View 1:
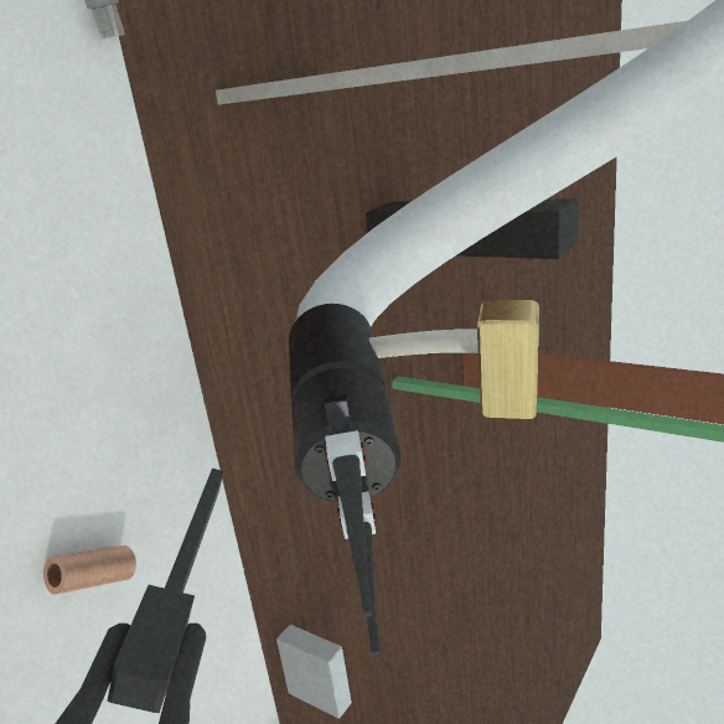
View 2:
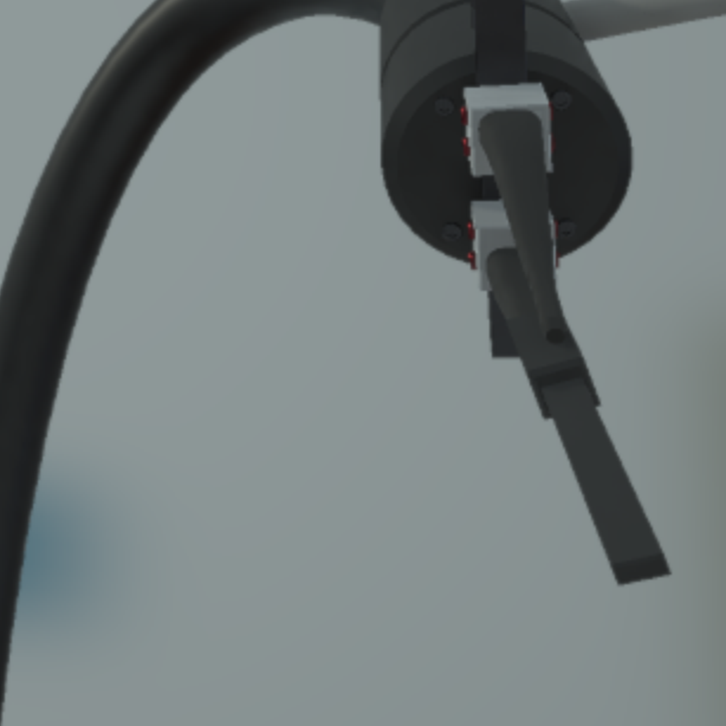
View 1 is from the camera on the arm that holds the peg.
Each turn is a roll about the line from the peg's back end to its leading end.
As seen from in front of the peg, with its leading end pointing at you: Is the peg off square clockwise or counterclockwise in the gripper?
Counterclockwise
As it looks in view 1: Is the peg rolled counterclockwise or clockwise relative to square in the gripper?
Clockwise
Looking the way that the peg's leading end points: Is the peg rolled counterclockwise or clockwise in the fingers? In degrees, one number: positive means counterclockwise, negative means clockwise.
-16
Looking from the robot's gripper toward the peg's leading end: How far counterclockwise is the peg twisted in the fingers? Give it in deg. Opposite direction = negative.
-16
